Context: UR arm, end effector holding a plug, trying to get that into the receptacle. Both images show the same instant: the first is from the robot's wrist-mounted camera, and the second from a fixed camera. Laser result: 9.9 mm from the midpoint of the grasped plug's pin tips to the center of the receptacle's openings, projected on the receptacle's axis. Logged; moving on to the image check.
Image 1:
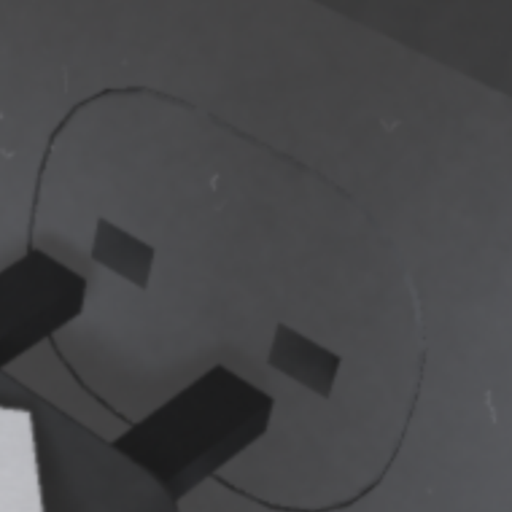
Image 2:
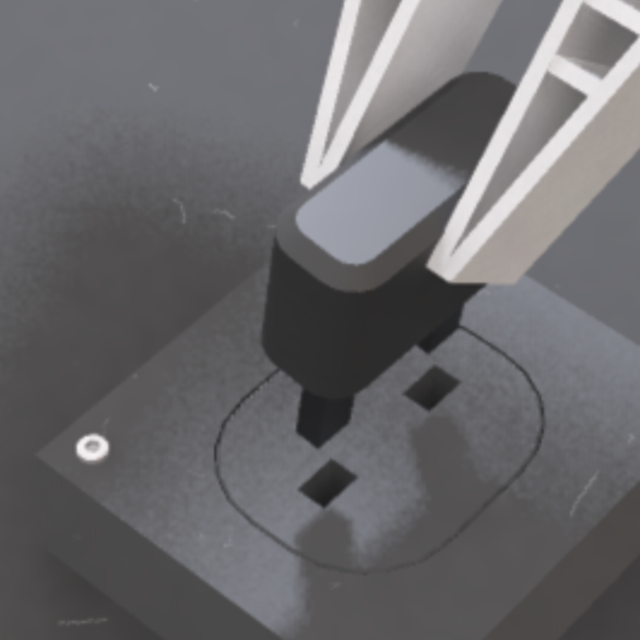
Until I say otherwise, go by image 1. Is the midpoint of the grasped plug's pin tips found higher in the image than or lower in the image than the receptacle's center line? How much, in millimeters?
0.4 mm higher
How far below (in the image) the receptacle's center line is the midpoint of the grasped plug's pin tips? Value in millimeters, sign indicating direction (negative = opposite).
-0.4
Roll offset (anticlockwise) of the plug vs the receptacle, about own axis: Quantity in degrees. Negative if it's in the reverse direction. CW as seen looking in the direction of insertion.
-1
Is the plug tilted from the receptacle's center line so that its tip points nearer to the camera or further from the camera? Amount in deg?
5 degrees nearer
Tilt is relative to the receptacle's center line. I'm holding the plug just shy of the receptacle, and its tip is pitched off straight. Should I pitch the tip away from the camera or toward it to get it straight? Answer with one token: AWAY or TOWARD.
AWAY
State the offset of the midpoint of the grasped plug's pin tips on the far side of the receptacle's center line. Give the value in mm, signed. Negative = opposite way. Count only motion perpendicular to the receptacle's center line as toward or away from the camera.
-1.3
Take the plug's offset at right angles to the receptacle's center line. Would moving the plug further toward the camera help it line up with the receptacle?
No
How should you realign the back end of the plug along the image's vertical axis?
Tilt it up
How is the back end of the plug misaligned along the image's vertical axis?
Tilted down
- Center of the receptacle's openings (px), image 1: x=210, y=305
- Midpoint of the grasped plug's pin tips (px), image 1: x=151, y=335
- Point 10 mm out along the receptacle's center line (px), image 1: x=144, y=344
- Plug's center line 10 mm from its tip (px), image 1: x=80, y=385
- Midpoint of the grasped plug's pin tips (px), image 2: x=378, y=381
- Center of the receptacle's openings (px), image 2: x=380, y=434
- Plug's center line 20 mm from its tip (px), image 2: x=396, y=290
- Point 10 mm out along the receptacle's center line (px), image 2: x=383, y=388
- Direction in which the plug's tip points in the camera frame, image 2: [-0.09, 0.59, 0.80]
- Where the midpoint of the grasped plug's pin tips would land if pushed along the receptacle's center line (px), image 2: x=375, y=427
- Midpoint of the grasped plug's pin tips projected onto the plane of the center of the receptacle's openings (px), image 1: x=216, y=296
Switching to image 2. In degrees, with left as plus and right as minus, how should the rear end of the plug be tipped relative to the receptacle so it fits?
+5°
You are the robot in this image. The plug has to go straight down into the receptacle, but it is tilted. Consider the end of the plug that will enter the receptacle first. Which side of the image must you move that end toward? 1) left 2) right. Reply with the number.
2
